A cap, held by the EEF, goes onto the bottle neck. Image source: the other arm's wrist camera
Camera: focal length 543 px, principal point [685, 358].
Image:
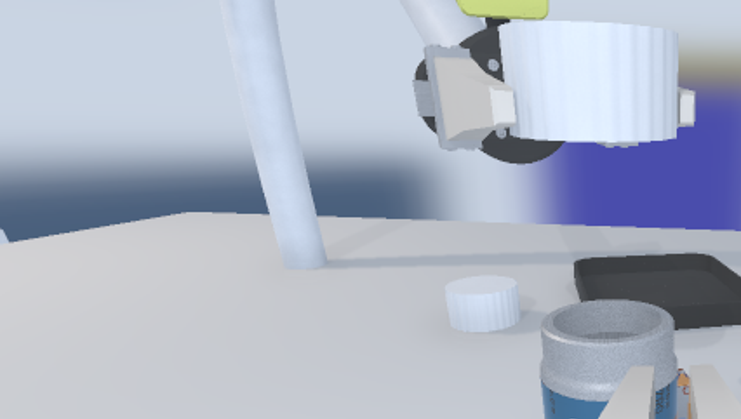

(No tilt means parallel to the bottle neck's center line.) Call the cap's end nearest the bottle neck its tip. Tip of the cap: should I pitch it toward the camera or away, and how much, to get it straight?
Toward, 2°
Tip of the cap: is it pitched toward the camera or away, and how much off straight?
Away, 2°
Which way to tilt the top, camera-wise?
Away from the camera.
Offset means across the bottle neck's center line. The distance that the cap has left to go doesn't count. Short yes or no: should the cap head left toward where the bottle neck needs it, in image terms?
No
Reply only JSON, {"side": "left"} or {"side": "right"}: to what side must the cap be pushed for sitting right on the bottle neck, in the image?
{"side": "right"}
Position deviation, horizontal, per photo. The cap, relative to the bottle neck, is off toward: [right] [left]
Left
